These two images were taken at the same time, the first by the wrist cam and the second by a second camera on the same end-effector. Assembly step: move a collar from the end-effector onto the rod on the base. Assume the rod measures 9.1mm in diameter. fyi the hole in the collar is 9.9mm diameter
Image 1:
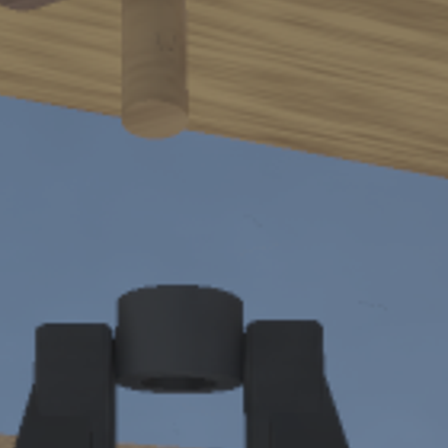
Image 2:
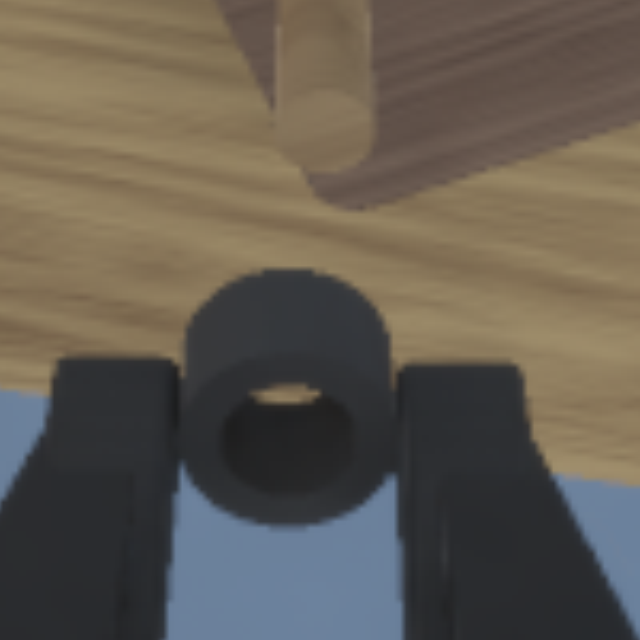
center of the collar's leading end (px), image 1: [180, 302]
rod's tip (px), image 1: [154, 120]
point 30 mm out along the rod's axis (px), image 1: [156, 330]
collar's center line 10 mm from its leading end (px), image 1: [178, 380]
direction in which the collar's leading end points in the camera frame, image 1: [0.01, -0.99, 0.16]
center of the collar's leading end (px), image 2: [286, 351]
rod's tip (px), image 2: [324, 132]
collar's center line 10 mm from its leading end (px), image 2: [289, 438]
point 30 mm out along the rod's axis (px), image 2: [326, 369]
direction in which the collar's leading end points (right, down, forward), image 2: [-0.02, -0.45, 0.89]
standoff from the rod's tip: 26.7 mm
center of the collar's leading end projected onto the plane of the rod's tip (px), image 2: [290, 143]
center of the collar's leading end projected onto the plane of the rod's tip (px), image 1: [177, 114]
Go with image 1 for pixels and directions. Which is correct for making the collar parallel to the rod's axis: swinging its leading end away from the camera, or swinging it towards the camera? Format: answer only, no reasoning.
away
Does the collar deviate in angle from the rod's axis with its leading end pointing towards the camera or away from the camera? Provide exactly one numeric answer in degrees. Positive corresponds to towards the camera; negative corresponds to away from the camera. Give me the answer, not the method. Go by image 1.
6
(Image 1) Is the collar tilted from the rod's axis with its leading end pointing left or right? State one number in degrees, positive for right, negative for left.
2
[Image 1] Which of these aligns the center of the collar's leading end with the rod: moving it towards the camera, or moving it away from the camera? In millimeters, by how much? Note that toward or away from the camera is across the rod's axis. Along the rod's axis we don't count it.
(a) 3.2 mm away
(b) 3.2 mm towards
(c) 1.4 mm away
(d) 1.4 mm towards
c
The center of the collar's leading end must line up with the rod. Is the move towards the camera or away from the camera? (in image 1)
away
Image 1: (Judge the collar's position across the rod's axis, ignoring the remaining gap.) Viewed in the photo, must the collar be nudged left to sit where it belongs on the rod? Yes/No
Yes
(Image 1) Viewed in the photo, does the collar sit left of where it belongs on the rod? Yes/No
No
